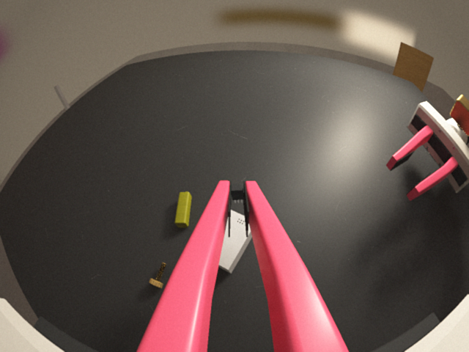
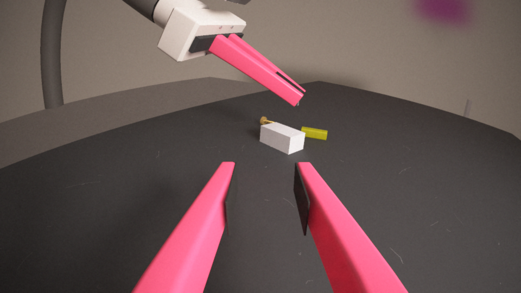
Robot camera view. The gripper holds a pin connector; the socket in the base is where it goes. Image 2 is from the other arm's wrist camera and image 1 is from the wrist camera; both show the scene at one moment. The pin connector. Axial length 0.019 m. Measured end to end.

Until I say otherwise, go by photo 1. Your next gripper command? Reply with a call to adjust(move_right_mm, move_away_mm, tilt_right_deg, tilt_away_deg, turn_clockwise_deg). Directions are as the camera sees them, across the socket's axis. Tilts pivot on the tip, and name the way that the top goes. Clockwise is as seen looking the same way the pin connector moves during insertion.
adjust(-0.7, -0.6, 0, 0, 29)
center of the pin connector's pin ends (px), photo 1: (238, 200)
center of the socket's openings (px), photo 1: (240, 221)
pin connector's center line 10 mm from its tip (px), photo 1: (237, 194)
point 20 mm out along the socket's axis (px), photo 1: (239, 212)
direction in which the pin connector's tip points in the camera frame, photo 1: [0.09, 0.64, 0.76]
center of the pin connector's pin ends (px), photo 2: (296, 105)
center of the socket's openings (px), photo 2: (293, 133)
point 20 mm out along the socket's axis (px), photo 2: (294, 119)
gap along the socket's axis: 39 mm
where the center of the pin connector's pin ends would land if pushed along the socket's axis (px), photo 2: (293, 134)
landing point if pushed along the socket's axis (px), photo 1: (241, 220)
